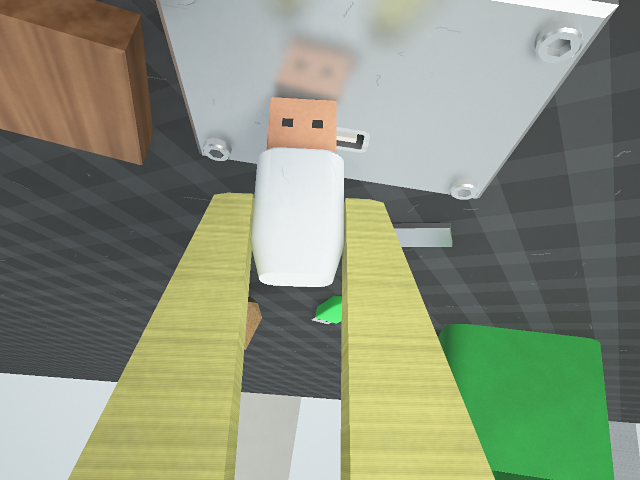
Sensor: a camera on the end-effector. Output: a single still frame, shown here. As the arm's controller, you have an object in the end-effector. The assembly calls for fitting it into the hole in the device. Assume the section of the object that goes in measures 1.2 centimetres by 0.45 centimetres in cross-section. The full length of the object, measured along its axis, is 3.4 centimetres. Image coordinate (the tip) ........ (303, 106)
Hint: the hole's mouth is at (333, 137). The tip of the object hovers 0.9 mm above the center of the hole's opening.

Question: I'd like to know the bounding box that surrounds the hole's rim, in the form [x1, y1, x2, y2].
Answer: [302, 125, 364, 149]

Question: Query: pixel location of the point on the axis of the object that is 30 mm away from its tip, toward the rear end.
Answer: (297, 255)

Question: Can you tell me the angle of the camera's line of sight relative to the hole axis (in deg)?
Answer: 52°

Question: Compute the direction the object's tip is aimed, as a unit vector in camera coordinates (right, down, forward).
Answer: [0.02, -0.91, 0.41]

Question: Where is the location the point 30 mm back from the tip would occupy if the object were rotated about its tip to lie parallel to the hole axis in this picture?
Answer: (272, 252)

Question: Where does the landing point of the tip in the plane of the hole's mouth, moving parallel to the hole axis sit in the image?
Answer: (304, 102)

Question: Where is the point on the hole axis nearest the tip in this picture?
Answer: (332, 141)

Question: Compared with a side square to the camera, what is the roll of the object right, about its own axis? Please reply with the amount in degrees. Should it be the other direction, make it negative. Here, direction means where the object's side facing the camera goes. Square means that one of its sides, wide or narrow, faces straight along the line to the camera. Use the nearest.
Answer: 0

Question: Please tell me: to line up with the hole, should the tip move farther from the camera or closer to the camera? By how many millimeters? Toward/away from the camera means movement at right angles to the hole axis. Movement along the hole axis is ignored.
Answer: Farther, 8.5 mm

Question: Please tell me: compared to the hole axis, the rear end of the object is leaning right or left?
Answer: Right
